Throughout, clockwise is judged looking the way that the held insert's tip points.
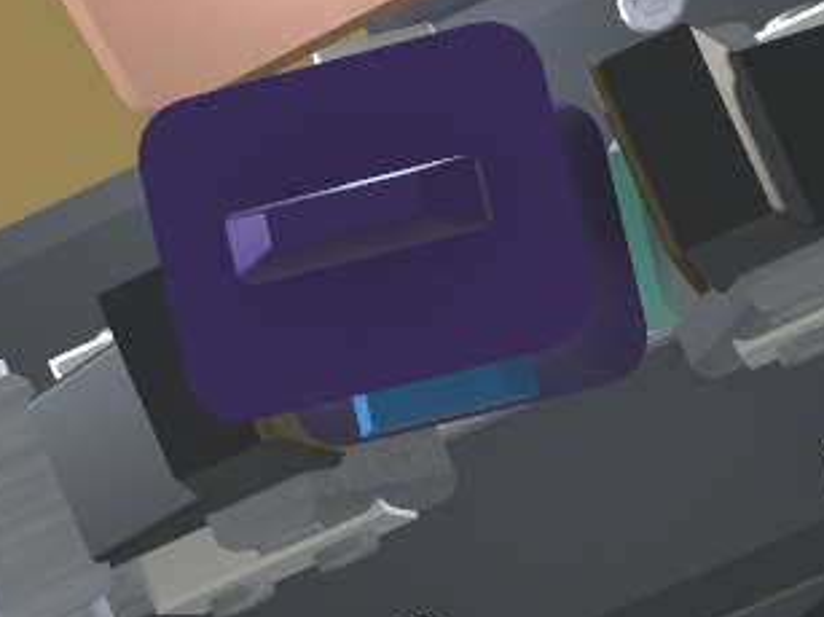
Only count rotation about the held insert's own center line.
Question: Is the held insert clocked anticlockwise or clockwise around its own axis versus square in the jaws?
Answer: Anticlockwise
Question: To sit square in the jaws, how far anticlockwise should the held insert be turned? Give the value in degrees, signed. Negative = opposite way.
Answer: -11
